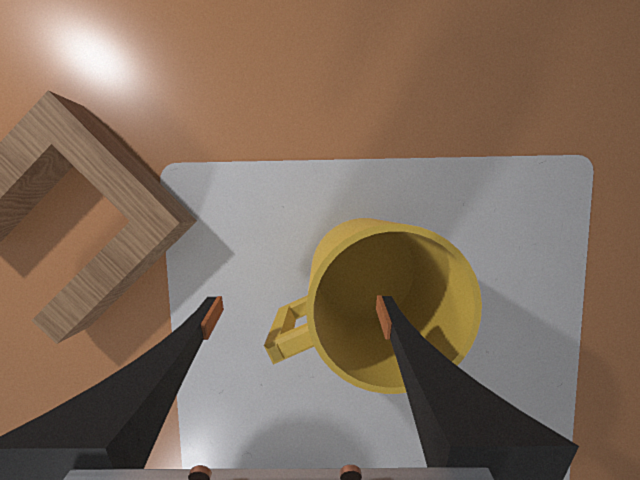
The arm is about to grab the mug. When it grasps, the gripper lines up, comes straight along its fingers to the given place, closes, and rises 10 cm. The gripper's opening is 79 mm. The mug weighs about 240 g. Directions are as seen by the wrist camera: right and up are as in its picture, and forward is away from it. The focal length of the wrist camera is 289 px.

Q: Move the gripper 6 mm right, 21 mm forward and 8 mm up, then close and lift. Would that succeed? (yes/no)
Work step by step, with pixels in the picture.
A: Open fingertips: (245, 280) and (379, 280)
Their height above the table: 61 mm
Way in: clear.
The fingers overlap it by 34 mm from their tips.
Width at the pads: 4 mm
Once gripped, the pads press on it head-on.
Weight: about 240 g
Center of mass: (365, 286)
The pads can hold that.
Answer: yes

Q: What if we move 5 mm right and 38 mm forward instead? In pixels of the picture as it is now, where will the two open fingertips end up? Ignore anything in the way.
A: (249, 289) and (372, 289)

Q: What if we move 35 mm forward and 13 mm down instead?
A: (241, 311) and (365, 311)

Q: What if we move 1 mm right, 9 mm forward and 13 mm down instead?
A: (230, 323) and (375, 322)

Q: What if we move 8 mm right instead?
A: (239, 302) and (392, 302)
